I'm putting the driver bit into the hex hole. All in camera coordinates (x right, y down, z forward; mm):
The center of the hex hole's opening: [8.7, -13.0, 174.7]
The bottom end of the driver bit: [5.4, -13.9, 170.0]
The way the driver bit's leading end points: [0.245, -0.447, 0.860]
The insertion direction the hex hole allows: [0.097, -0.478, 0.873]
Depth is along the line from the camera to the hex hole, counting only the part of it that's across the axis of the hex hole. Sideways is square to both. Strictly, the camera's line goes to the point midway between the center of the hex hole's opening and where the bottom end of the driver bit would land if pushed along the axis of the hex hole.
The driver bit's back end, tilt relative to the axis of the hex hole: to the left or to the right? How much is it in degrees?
Left, 9 deg
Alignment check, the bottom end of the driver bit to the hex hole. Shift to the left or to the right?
Right
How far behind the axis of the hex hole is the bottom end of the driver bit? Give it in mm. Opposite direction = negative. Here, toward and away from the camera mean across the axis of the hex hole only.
-3
